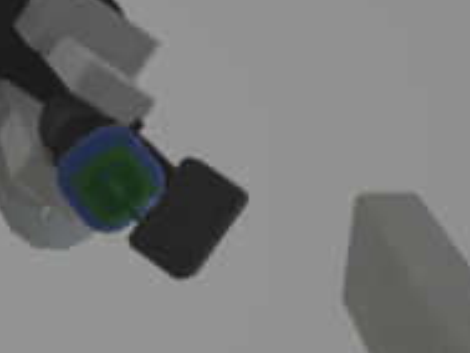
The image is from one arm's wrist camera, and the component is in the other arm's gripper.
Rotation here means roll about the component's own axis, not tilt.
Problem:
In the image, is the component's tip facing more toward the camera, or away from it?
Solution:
Toward
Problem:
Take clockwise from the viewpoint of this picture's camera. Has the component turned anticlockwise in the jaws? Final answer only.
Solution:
No
